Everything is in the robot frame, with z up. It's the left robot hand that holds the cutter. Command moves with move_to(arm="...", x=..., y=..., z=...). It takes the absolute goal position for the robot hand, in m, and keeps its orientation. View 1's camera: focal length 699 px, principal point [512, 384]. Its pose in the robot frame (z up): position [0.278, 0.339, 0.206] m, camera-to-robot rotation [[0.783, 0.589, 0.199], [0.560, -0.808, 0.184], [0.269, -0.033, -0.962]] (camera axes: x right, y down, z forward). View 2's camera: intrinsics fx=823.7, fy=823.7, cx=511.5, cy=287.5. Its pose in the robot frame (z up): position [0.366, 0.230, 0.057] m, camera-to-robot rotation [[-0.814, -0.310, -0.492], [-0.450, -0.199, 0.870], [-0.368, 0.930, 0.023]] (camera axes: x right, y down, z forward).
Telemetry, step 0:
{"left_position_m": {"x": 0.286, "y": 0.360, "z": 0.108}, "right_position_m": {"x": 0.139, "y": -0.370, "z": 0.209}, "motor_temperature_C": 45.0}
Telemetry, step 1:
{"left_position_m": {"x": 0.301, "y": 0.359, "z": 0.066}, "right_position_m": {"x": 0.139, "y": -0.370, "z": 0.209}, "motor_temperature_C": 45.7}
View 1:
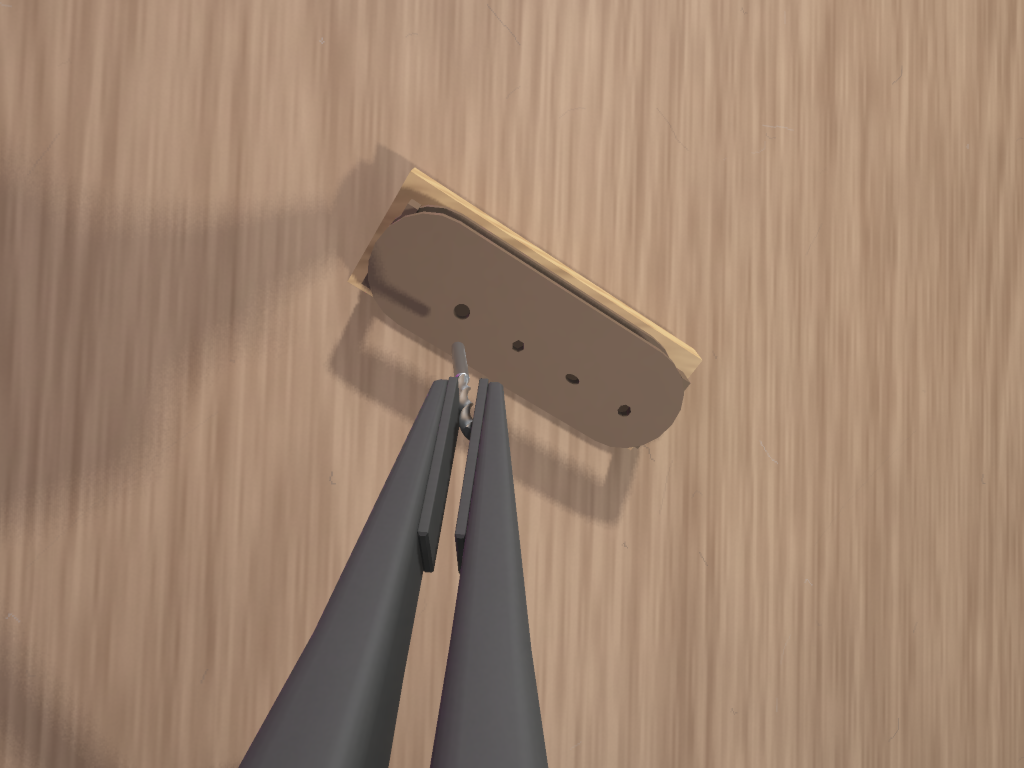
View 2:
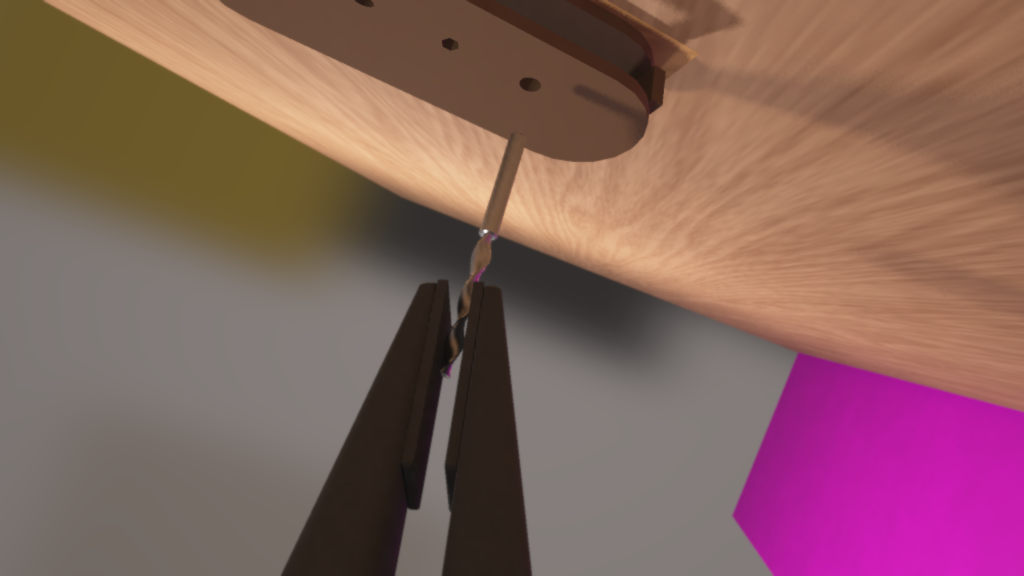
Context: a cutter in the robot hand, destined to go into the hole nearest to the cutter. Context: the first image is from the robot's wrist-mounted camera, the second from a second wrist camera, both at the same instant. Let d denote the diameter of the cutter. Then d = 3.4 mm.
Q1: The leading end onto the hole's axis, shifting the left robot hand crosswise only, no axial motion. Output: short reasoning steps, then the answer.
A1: Now at {"x": 0.301, "y": 0.359, "z": 0.066}
Move by {"x": -0.003, "y": 0.003, "z": 0.002}
x: 0.301 - 0.003 = 0.298
y: 0.359 + 0.003 = 0.362
z: 0.066 + 0.002 = 0.068
Answer: move_to(arm="left", x=0.298, y=0.362, z=0.068)
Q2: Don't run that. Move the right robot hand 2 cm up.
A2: move_to(arm="right", x=0.139, y=-0.370, z=0.229)
